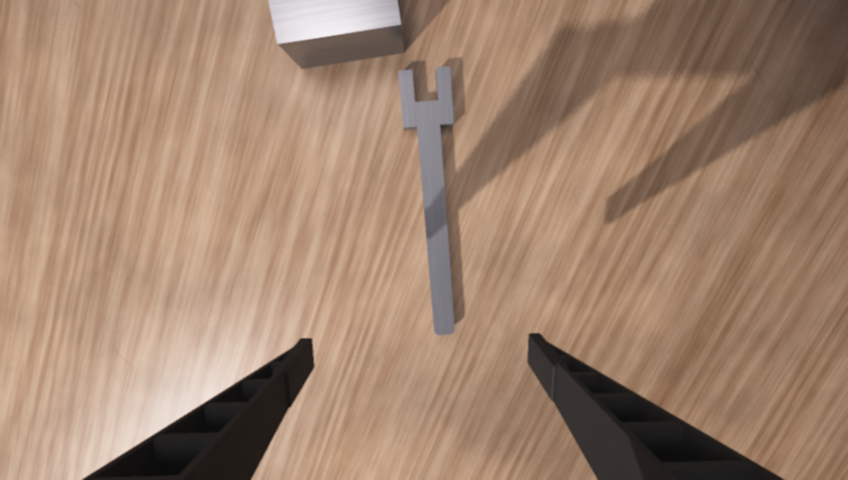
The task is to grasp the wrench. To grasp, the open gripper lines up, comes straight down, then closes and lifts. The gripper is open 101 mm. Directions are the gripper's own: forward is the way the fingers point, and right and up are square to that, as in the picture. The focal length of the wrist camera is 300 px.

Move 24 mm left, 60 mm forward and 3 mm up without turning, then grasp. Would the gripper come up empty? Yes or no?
No
